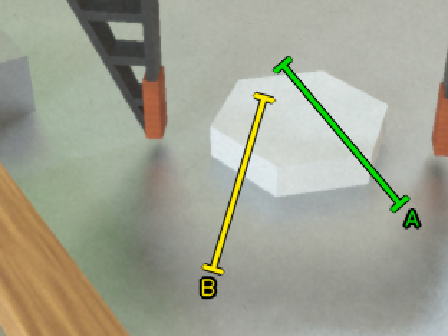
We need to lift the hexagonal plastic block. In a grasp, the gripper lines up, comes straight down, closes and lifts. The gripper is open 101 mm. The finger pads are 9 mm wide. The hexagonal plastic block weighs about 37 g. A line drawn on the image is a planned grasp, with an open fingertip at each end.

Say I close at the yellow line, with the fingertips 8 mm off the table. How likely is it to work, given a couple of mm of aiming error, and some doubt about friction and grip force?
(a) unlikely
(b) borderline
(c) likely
a
